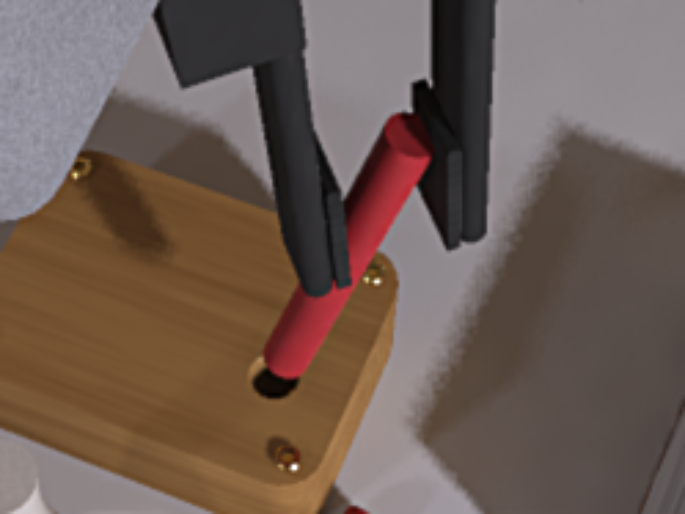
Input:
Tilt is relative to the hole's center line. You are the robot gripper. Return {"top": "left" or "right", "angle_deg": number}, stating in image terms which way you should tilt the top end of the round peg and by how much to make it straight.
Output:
{"top": "left", "angle_deg": 17}
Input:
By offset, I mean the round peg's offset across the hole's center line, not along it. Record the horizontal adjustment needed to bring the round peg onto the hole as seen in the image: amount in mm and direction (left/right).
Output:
2.1 mm left
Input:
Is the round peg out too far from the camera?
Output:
No
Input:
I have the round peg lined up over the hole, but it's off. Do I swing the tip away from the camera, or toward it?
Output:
Away from the camera.
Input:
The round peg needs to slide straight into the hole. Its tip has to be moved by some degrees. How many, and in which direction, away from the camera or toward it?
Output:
4 degrees, away from the camera.
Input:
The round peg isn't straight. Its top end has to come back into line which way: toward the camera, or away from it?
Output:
toward
